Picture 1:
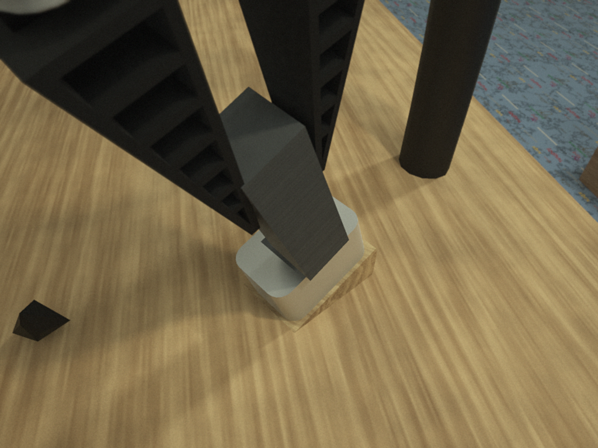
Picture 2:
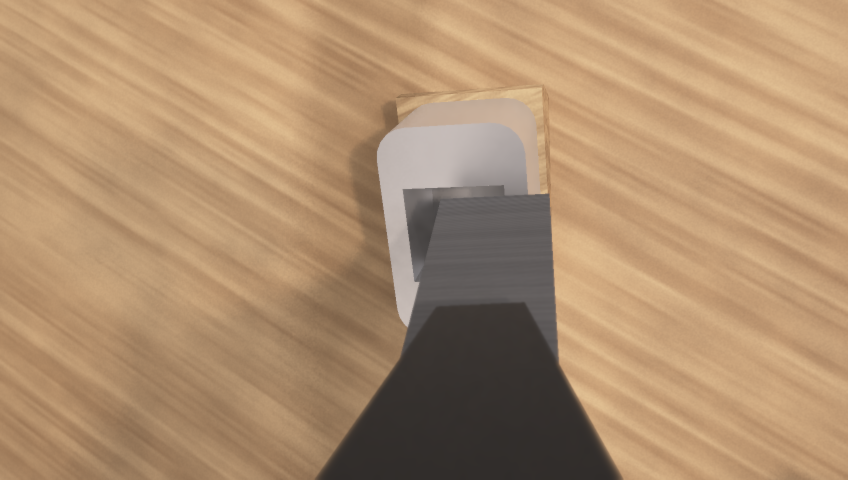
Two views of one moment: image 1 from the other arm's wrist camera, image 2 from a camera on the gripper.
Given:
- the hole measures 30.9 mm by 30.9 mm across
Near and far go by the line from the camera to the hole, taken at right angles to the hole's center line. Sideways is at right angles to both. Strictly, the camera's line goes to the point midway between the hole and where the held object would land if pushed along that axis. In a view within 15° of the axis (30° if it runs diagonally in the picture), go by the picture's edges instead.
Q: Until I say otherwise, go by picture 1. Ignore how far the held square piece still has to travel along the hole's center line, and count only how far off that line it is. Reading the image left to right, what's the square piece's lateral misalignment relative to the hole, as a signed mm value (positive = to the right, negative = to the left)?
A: +5.9 mm
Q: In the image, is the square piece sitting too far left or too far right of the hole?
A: Right
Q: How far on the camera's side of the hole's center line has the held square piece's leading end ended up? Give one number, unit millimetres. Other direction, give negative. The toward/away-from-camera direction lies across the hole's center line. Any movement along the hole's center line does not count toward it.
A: 12.4
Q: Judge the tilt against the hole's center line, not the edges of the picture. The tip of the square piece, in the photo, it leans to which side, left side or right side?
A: right
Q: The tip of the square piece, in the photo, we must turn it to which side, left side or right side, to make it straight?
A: left
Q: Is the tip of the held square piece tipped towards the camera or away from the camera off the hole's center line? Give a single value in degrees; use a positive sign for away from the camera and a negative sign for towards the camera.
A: 7.1
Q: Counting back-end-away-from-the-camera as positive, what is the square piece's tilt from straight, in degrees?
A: -7.1 degrees
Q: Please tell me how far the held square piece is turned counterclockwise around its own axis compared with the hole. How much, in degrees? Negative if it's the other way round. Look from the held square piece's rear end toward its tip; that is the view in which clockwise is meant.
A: -1.1
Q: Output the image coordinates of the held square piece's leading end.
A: (310, 243)
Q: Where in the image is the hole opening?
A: (296, 238)
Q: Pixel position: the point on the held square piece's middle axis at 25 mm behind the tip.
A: (299, 225)
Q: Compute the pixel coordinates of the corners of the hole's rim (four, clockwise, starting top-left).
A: (260, 241), (297, 207), (333, 234), (295, 271)
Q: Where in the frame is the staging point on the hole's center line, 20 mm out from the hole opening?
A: (288, 219)
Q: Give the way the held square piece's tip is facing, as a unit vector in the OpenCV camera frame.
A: [0.23, 0.40, 0.89]
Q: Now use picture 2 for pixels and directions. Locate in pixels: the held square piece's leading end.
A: (498, 244)
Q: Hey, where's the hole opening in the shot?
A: (457, 235)
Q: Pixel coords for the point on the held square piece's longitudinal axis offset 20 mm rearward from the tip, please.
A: (495, 279)
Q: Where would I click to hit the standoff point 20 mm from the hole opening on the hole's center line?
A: (444, 261)
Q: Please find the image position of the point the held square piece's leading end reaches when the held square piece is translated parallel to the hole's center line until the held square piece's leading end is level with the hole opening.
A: (501, 233)
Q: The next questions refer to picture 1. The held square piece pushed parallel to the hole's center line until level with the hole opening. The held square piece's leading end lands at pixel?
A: (313, 250)
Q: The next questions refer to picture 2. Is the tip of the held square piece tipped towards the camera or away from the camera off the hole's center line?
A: Towards
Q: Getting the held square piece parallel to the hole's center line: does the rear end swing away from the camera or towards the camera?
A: Towards
